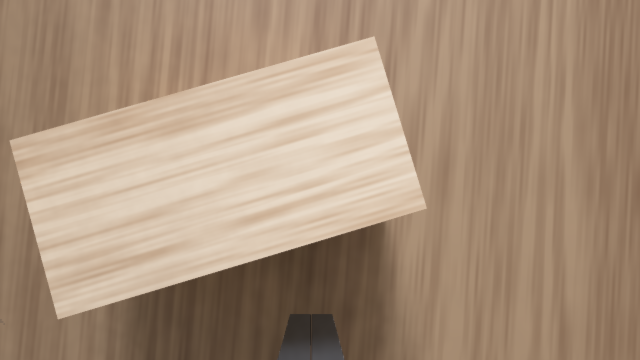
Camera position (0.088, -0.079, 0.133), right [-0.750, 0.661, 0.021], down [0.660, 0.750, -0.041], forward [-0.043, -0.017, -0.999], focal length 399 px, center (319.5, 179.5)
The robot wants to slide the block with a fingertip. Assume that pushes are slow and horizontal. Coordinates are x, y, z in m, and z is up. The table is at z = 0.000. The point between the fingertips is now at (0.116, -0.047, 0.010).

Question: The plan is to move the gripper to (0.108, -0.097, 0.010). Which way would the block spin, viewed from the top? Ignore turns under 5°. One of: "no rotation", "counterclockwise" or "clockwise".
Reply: clockwise

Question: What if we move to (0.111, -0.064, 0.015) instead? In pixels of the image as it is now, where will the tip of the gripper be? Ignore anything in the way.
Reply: (286, 282)

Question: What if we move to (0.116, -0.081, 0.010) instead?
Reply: (237, 249)

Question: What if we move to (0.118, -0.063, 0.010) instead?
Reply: (273, 297)
